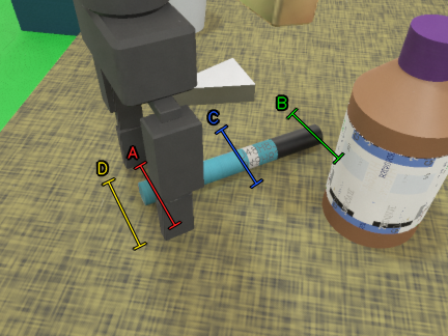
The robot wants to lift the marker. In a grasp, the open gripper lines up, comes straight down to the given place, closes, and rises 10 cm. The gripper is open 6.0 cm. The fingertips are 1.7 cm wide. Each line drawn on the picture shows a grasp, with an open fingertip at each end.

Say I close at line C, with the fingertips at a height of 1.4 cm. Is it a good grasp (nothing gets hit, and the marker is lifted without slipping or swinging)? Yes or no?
No
